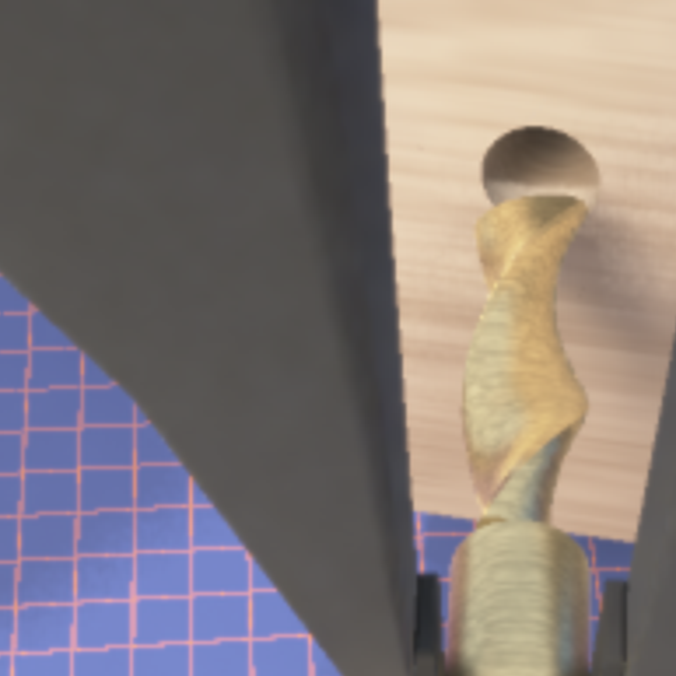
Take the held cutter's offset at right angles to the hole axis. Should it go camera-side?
Yes.

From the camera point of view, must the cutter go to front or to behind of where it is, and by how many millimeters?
To front, 0.8 mm

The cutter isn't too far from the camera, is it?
Yes, it is.

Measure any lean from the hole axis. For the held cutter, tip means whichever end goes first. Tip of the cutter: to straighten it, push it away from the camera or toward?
Toward

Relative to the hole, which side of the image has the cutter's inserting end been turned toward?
Left
